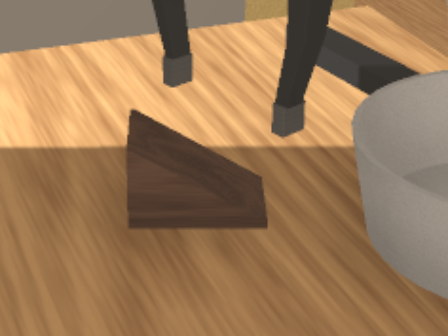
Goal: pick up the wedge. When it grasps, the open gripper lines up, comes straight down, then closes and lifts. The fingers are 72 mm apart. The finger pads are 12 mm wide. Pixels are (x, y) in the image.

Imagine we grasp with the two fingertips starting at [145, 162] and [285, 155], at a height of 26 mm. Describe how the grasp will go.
A finger hits the wedge on the way in.
